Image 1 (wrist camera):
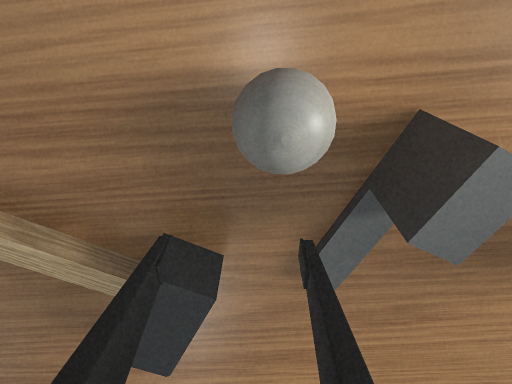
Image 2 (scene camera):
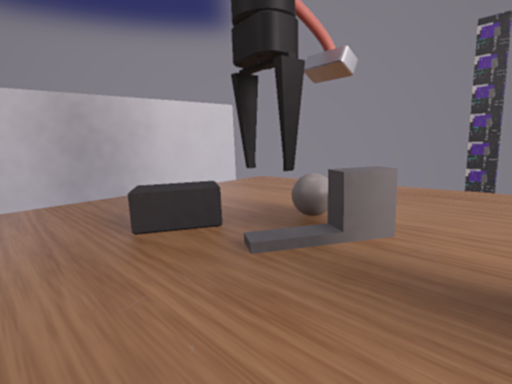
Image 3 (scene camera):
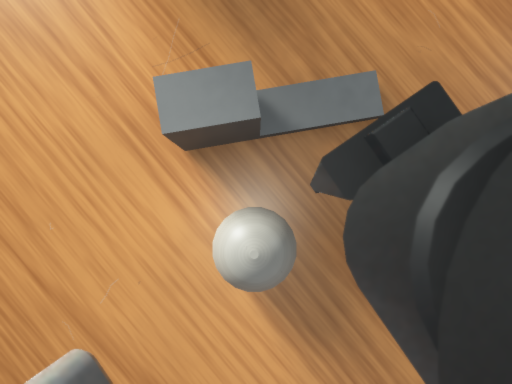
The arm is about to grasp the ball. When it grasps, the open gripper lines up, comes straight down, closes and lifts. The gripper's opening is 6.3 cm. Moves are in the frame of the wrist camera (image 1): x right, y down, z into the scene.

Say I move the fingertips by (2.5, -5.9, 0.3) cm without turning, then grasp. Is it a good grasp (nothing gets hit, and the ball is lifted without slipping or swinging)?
Yes.

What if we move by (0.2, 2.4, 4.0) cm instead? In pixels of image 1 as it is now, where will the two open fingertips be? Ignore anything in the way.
(194, 269) and (292, 272)

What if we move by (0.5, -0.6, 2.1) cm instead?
(193, 226) and (302, 229)

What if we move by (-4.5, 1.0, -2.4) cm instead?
(51, 277) and (200, 281)
